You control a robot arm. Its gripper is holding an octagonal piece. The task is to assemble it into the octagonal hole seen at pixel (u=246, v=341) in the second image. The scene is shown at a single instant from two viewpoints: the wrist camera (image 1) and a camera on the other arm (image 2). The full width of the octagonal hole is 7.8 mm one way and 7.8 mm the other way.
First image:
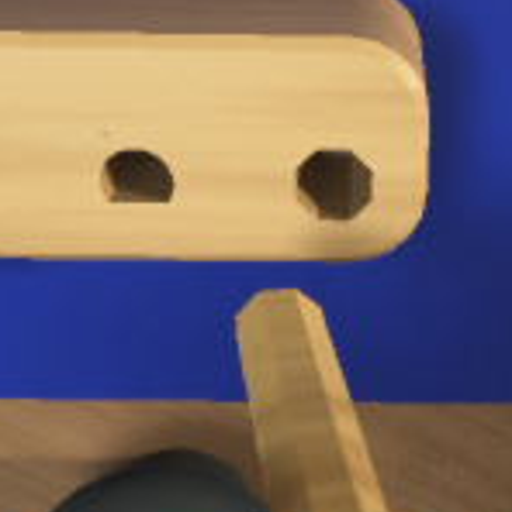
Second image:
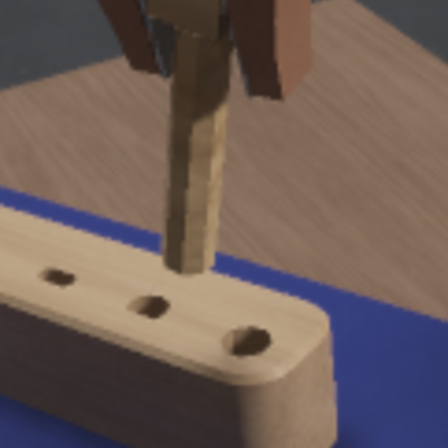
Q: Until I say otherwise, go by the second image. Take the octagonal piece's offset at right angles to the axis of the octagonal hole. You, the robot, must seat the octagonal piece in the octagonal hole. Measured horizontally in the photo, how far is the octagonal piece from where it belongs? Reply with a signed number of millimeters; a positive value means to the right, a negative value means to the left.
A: -7.4 mm

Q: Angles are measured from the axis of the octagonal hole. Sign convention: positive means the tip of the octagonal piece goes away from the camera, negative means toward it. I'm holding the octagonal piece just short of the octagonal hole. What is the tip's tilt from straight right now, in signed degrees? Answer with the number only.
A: 7

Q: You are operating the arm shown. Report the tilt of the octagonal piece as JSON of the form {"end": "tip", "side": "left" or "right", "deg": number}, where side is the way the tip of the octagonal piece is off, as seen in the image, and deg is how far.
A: {"end": "tip", "side": "left", "deg": 9}

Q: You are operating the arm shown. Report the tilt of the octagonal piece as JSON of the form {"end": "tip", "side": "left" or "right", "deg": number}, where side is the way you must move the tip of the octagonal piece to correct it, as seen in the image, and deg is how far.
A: {"end": "tip", "side": "right", "deg": 9}

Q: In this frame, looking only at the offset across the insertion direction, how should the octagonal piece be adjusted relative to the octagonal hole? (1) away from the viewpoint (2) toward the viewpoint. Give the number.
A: 1

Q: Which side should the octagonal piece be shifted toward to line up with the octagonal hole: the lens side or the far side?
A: the far side

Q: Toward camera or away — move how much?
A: 2.1 mm away from the camera.
